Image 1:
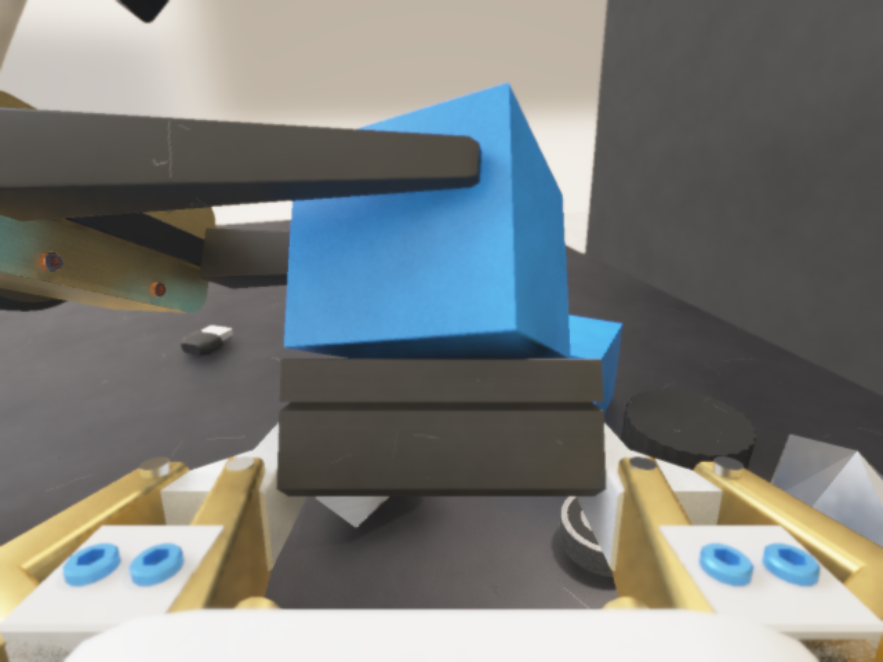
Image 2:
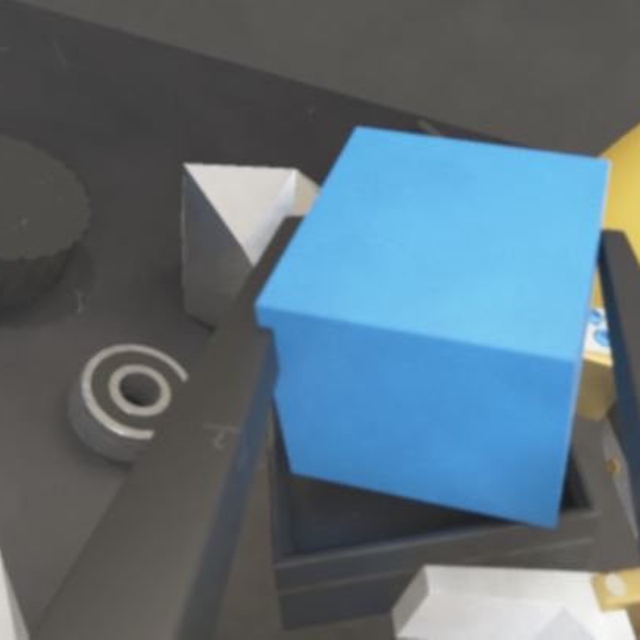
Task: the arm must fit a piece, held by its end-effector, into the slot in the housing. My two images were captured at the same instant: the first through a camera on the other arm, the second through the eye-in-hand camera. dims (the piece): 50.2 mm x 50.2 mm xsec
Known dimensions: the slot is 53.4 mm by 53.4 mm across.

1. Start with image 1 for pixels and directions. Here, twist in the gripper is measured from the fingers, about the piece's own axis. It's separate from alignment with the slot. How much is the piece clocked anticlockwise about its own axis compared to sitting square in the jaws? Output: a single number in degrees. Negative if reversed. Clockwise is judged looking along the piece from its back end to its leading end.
-12
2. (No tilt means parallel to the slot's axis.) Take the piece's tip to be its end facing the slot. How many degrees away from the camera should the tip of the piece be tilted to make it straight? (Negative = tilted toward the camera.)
3°
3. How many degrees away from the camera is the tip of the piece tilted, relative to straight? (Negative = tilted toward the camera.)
-3°
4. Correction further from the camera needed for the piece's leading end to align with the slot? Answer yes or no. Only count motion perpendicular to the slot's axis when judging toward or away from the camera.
Yes
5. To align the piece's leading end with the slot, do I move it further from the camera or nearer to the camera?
Further
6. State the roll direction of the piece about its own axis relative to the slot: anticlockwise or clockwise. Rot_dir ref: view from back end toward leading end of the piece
Clockwise
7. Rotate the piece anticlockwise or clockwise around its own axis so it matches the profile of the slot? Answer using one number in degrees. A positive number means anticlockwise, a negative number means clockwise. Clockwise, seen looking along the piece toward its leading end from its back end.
+25
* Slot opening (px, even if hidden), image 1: x=441, y=364
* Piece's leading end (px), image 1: x=442, y=354
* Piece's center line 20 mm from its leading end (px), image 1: x=442, y=272
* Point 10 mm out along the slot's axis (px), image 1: x=441, y=325
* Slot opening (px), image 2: x=414, y=406
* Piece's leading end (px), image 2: x=451, y=394
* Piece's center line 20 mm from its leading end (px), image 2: x=450, y=328
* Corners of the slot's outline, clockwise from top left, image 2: x=276, y=327, x=507, y=301, x=578, y=500, x=291, y=546
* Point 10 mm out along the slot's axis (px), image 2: x=415, y=374
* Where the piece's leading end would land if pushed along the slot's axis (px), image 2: x=451, y=400
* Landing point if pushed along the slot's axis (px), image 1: x=442, y=363
